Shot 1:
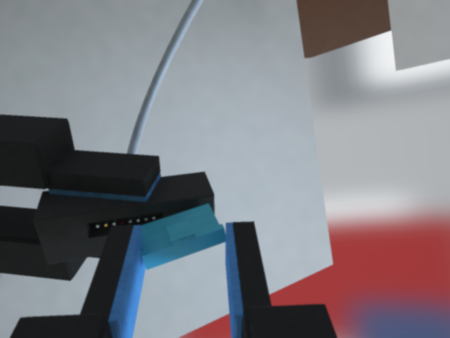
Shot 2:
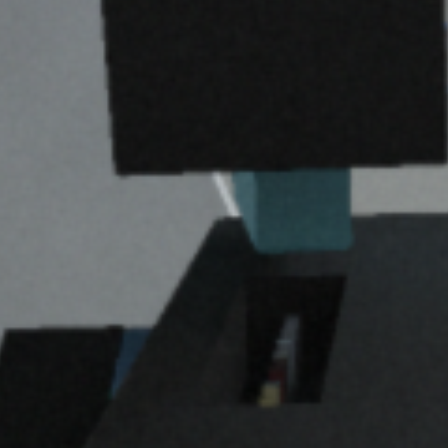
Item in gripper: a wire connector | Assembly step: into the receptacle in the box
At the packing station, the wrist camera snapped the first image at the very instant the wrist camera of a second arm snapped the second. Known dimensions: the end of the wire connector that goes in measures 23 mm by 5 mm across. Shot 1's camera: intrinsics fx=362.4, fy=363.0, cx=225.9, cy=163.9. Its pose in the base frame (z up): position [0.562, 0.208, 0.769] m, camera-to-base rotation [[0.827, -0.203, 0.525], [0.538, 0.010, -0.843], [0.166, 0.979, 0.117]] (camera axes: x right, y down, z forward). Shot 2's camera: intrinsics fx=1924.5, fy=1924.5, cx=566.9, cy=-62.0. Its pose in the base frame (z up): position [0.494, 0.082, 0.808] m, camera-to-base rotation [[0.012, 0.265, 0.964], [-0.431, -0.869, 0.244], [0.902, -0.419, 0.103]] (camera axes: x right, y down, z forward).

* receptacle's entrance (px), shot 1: (126, 225)
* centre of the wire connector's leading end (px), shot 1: (175, 220)
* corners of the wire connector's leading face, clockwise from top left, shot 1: (138, 225), (208, 202), (210, 214), (142, 237)
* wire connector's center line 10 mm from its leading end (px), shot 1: (182, 239)
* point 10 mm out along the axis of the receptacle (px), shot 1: (127, 245)
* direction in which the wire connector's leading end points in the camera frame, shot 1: [-0.32, -0.46, 0.83]
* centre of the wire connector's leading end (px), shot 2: (286, 222)
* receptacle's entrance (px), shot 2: (278, 332)
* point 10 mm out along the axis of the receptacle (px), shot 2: (273, 135)
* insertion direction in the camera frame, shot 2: [0.01, 1.00, 0.07]
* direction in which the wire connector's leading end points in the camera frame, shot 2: [0.02, 1.00, 0.00]
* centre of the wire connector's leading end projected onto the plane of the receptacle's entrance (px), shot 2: (287, 261)
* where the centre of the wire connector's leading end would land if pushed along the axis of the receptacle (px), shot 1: (174, 215)

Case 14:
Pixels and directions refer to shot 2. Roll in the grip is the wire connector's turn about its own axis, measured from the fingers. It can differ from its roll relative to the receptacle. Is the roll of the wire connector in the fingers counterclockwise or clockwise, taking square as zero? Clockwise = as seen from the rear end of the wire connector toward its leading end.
counterclockwise

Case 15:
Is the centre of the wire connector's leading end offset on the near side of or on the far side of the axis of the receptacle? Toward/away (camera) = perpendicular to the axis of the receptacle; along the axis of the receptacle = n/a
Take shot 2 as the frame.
far side

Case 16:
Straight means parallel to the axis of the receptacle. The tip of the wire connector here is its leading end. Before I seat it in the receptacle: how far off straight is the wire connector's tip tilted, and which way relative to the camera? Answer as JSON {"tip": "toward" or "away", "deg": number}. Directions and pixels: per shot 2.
{"tip": "toward", "deg": 4}

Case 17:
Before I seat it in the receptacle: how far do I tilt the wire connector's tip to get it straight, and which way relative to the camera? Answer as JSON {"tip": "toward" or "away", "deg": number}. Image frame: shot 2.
{"tip": "away", "deg": 4}

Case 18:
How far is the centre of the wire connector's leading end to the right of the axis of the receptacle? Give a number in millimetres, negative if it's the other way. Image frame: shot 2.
+0.6

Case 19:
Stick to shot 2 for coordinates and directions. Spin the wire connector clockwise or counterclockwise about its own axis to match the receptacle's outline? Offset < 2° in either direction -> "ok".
clockwise

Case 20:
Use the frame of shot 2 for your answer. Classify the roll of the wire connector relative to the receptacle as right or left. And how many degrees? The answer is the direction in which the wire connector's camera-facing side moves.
right, 9°

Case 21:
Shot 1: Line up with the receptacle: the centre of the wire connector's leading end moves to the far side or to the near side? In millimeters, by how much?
far side, 0.6 mm

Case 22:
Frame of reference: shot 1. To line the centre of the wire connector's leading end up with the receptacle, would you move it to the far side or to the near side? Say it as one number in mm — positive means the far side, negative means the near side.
+0.6

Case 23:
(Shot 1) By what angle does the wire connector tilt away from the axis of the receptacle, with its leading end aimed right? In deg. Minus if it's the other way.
-4

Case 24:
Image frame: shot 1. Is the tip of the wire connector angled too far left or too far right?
Too far left
